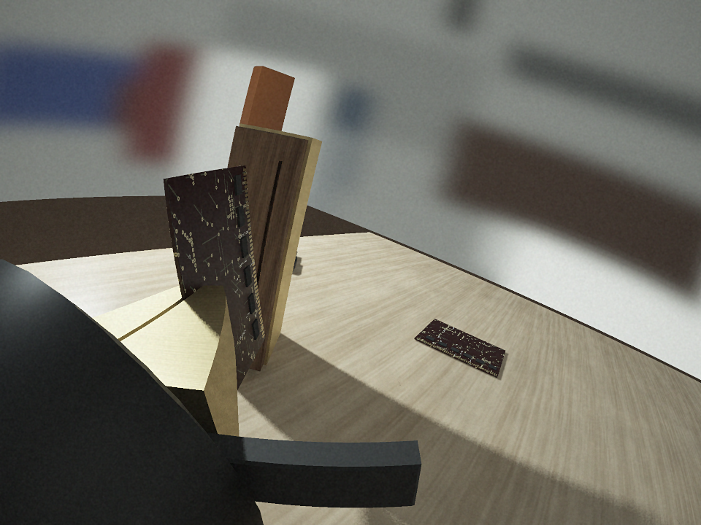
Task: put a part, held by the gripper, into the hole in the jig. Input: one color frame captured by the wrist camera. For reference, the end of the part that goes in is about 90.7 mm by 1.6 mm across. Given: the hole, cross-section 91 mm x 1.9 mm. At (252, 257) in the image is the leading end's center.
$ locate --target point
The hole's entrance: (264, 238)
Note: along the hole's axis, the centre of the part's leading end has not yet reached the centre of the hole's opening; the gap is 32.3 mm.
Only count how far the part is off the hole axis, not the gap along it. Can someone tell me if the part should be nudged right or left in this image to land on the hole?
It should be nudged left.
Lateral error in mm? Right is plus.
2.6 mm
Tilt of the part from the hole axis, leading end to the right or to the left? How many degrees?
Right, 2 degrees
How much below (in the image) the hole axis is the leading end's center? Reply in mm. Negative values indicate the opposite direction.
2.2
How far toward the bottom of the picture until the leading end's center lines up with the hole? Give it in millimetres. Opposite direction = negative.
-2.2
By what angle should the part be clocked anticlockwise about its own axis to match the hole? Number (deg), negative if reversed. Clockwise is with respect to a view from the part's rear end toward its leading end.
-16
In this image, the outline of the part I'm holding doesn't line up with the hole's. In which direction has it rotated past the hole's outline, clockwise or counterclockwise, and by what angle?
Counterclockwise, 16°.
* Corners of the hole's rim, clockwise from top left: (278, 164), (281, 164), (255, 304), (252, 303)
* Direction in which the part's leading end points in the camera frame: [0.06, -0.31, 0.95]
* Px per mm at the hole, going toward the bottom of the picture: 1.7
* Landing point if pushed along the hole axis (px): (269, 241)
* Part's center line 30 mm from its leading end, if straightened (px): (231, 278)
